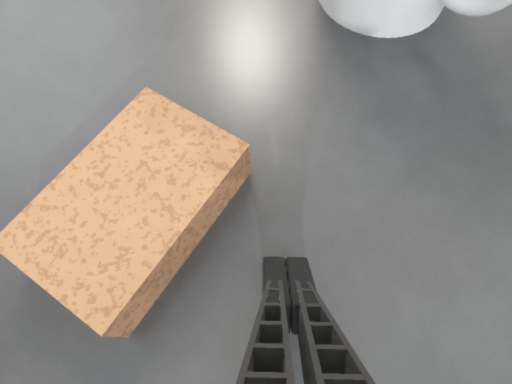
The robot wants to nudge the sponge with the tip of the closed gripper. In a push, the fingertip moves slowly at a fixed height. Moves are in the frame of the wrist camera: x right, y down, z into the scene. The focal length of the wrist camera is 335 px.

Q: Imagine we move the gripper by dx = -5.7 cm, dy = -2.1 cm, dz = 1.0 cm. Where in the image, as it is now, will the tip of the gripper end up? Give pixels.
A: [163, 219]

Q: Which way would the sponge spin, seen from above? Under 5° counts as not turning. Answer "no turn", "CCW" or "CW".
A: no turn
